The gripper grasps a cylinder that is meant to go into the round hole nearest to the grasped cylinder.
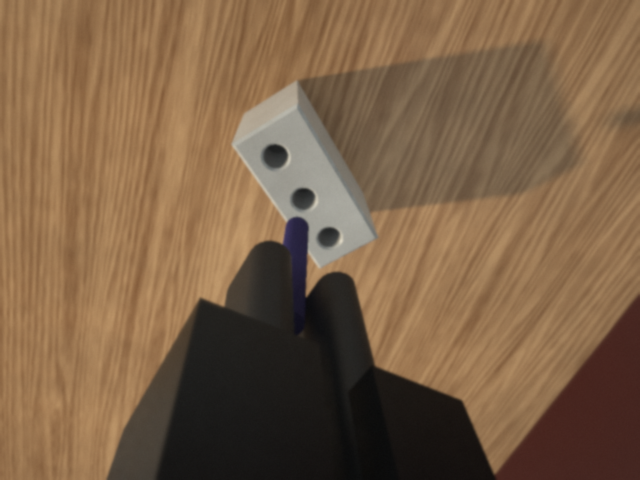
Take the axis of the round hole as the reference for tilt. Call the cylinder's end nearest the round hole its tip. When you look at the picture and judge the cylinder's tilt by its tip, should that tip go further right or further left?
The tip should go further left.

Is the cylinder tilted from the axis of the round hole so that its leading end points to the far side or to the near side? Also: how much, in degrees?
Far side, 3 degrees

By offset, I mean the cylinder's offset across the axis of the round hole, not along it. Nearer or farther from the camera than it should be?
farther

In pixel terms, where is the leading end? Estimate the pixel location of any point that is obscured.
(297, 227)

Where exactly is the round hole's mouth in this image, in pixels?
(304, 199)

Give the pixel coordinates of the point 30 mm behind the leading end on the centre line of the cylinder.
(292, 273)

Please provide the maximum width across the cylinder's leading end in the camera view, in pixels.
23 px

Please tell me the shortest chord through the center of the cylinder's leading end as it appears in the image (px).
21 px

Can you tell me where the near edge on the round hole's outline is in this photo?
(303, 188)

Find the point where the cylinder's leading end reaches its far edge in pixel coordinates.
(297, 237)

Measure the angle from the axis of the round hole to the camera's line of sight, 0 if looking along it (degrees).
24 degrees

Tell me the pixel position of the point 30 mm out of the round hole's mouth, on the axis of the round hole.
(306, 240)

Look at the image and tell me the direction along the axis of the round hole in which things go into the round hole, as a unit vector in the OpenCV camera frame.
[-0.05, -0.48, 0.87]

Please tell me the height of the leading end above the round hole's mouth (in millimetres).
16.9 mm

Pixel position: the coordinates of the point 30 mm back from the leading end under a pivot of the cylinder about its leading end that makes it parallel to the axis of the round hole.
(297, 278)

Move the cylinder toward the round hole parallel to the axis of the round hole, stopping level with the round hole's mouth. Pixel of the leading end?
(296, 206)

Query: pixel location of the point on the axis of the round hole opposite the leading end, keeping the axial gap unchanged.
(305, 220)
